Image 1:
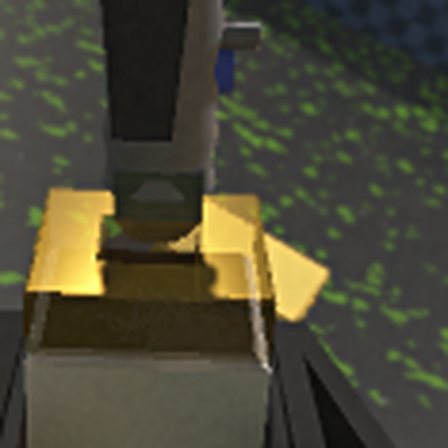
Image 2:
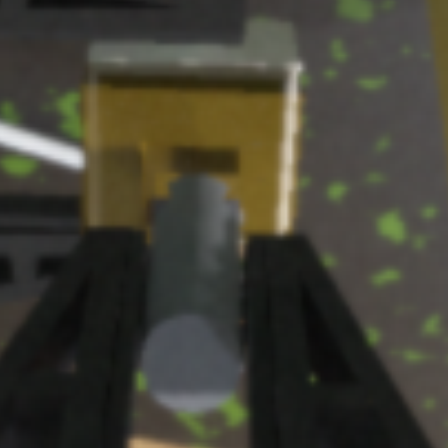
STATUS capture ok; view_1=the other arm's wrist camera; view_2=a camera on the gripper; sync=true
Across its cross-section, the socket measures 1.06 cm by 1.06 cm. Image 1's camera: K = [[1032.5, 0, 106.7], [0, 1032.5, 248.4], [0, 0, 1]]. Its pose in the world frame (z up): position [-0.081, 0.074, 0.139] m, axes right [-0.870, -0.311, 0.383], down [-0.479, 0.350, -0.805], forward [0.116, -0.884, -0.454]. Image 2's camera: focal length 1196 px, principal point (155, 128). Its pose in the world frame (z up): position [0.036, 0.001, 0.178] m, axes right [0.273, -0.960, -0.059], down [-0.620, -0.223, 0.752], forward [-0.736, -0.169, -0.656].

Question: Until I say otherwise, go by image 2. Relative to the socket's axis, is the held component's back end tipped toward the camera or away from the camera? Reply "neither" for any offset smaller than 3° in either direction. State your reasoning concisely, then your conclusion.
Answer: Tip at (197, 194)
30 mm back along its center line: (191, 349)
If it were straight, that would be at (191, 350)
The difference has a component of 0.8 px toward the camera
At about 8.42 px/mm, that's 0.8 / 8.42 = 0.1 mm
Its back end leans asin(0.1 / 30) = 0° that way
Answer: neither
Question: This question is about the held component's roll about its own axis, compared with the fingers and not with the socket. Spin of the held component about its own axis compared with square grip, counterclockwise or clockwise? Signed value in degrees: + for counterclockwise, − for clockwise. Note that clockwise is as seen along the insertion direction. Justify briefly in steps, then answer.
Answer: Across its tip, its midline runs from (179, 193) to (215, 194)
Square in the fingers, that would run from (179, 193) to (215, 194)
So it's rolled about 0°
Answer: 0
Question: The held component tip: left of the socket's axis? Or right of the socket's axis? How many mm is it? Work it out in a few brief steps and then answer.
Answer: Tip at (197, 194), socket at (188, 188)
Gap along the axis ≈ 0.1 mm
Pushed straight in, it lands at (197, 193)
Its miss has a component of 9.3 px right
Scale that way ≈ 8.45 px/mm
Offset = 9.3 / 8.45 = 1.1 mm
Answer: Right, 1.1 mm
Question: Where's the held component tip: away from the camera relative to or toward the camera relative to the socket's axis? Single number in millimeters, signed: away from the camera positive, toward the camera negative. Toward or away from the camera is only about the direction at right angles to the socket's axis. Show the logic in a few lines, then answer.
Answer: Image 2: tip at (197, 194), socket at (188, 188)
Image 1: tip at (156, 233), socket at (150, 239)
Let g be the gap along the axis, d the offset away from image 2's camera, and s the offset to the right in image 2
s ≈ 1.1 mm
In image 2 it looks 0.6 mm out along the axis: 0.5 g + 0.87 d - 0.01 s = 0.6
In image 1 it looks 0.6 mm out along the axis: 0.89 g + 0.46 s = 0.6
Solving: g = 0.1 mm, d = 0.6 mm
Answer: 0.6
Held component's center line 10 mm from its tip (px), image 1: (159, 150)
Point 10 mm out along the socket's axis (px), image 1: (153, 155)
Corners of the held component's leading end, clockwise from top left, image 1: (138, 224), (175, 225), (176, 243), (137, 242)
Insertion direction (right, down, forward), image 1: [-0.01, 0.89, 0.46]
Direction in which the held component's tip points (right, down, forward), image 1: [-0.01, 0.89, 0.46]
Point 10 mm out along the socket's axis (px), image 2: (186, 233)
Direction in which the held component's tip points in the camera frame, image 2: [0.05, -0.45, 0.89]
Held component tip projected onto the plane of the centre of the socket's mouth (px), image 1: (156, 234)
